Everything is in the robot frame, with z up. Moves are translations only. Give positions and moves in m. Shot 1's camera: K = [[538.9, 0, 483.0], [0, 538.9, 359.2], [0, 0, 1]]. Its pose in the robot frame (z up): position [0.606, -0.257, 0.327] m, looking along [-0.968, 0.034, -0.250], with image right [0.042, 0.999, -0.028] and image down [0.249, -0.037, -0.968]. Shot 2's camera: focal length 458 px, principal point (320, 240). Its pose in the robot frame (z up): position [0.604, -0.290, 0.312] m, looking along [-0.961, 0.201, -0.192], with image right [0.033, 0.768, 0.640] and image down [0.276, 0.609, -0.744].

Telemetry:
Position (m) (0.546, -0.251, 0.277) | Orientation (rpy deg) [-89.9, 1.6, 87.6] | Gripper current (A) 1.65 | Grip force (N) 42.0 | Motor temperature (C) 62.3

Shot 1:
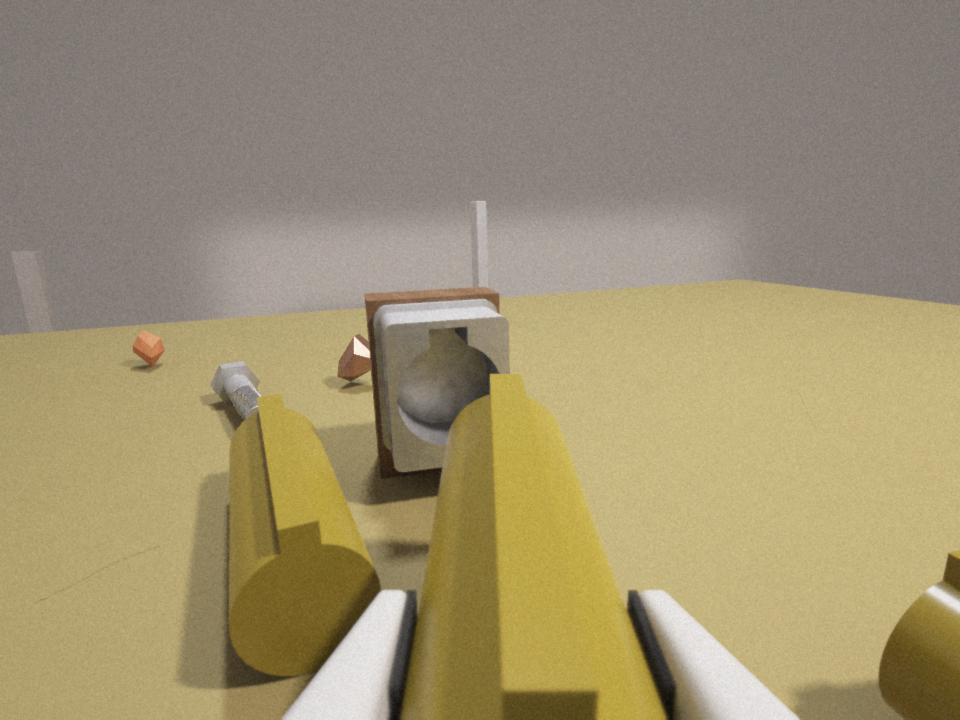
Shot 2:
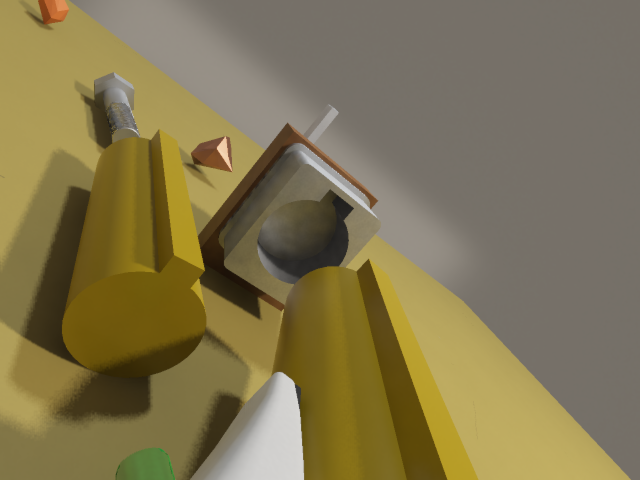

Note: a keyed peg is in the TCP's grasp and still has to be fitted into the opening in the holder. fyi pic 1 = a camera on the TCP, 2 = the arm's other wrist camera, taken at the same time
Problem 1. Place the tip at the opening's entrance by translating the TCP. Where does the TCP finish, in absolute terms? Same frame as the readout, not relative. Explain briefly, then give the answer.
Now at (0.546, -0.251, 0.277)
Move by (-0.033, -0.013, 0.003)
x: 0.546 - 0.033 = 0.513
y: -0.251 - 0.013 = -0.264
z: 0.277 + 0.003 = 0.280
So: (0.513, -0.264, 0.280)
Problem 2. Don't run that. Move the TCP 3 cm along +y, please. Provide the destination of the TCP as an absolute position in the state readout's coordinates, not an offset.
(0.546, -0.221, 0.277)
